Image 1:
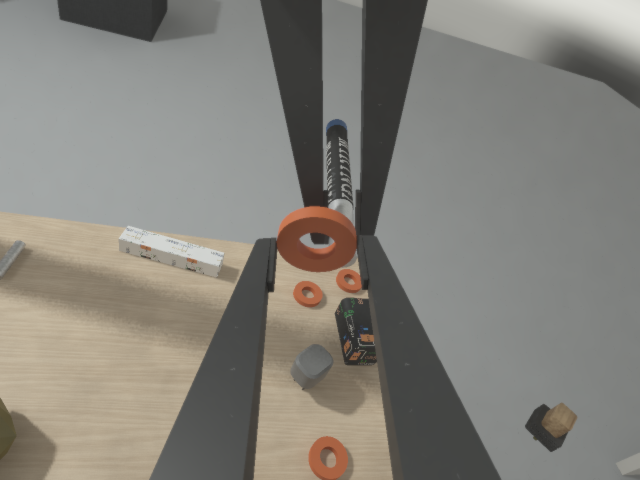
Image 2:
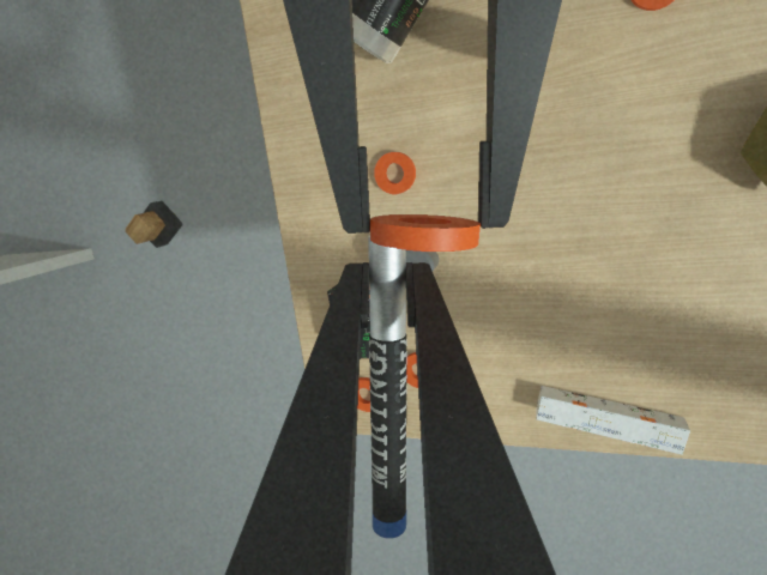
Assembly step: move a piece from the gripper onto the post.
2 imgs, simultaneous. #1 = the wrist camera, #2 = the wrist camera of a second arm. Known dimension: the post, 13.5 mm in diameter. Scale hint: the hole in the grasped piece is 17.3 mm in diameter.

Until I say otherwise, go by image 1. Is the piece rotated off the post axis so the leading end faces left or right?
Right
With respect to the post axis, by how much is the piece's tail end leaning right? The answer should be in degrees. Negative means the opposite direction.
-3
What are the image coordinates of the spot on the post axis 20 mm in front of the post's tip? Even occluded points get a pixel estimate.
[344, 290]
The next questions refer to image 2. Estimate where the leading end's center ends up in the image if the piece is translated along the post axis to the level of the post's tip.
[423, 245]
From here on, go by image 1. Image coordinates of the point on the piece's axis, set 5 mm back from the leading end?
[316, 243]
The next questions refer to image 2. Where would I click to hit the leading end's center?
[423, 241]
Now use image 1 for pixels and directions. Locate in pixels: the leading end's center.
[317, 235]
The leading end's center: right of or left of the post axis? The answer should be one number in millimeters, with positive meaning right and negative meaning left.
-11.7
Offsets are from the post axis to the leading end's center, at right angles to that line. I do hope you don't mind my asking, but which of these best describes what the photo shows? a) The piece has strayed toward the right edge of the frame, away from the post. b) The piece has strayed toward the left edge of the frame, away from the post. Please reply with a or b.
b
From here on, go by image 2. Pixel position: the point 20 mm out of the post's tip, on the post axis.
[386, 179]
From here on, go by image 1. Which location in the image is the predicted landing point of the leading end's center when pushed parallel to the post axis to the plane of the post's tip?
[317, 233]
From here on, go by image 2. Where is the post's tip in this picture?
[387, 235]
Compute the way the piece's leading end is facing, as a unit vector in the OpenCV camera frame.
[-0.03, 0.97, 0.25]
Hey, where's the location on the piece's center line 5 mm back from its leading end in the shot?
[424, 226]
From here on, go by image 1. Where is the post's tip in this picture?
[342, 258]
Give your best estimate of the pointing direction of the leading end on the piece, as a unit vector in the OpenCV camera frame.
[0.05, -0.71, 0.70]
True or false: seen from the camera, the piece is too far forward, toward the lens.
True
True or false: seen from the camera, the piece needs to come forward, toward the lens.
False
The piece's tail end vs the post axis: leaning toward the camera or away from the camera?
Away
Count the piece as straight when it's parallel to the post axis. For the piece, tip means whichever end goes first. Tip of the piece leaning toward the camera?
Yes
